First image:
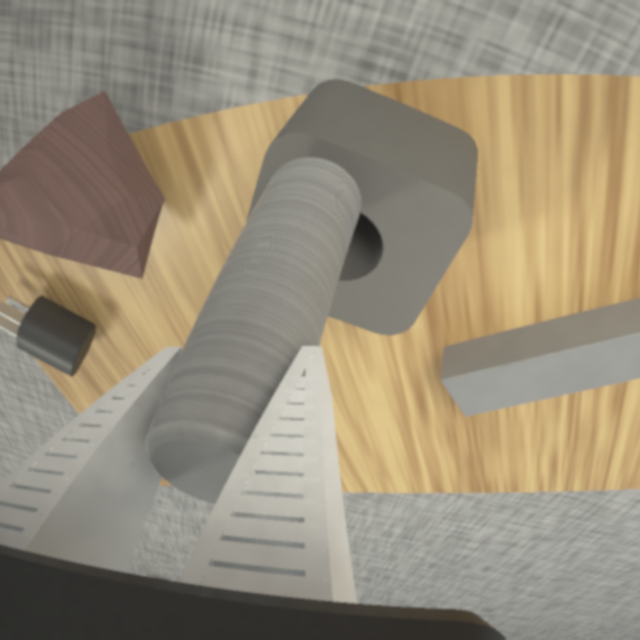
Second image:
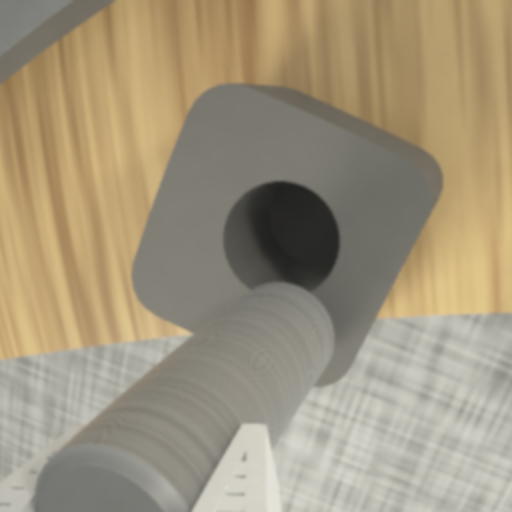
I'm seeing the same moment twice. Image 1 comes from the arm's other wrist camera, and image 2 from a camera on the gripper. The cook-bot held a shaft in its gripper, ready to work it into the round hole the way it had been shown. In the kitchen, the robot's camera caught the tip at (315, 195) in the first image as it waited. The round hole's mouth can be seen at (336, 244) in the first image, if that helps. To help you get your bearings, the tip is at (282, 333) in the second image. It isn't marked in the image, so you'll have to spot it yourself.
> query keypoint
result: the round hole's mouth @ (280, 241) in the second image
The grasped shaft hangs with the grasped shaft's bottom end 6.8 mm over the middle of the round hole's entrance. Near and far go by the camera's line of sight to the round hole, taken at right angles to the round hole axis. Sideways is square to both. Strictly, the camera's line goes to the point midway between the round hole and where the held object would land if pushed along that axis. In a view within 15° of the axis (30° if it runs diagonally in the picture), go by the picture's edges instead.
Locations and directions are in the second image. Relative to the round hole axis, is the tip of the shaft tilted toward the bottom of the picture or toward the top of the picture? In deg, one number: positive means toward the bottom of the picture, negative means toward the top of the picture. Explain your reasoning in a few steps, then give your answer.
Tip at (282, 333)
50 mm back along its center line: (206, 418)
If it were straight, that would be at (210, 422)
The difference has a component of 3.7 px toward the top of the picture
At about 5.07 px/mm, that's 3.7 / 5.07 = 0.7 mm
Its back end leans asin(0.7 / 50) = 1° that way, so its tip points toward the bottom of the picture
=> 1
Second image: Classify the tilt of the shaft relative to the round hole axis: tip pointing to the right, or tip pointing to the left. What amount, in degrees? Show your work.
Tip at (282, 333)
50 mm back along its center line: (206, 418)
If it were straight, that would be at (210, 422)
The difference has a component of 3.7 px to the left
At about 4.97 px/mm, that's 3.7 / 4.97 = 0.7 mm
Its back end leans asin(0.7 / 50) = 1° that way, so its tip points to the right
=> 1° right
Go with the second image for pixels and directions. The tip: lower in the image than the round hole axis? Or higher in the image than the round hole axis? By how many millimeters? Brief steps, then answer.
Tip at (282, 333), round hole at (280, 241)
Gap along the axis ≈ 6.8 mm
Pushed straight in, it lands at (289, 325)
Its miss has a component of 85.0 px toward the bottom of the picture
Scale that way ≈ 3.88 px/mm
Offset = 85.0 / 3.88 = 21.9 mm
=> 21.9 mm lower
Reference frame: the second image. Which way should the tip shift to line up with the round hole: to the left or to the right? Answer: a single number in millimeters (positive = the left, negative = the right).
0.5
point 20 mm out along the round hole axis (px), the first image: (321, 285)
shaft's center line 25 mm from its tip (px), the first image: (292, 249)
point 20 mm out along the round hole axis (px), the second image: (254, 258)
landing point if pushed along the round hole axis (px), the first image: (321, 183)
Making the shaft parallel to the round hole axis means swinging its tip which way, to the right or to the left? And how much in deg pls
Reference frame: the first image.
1° right
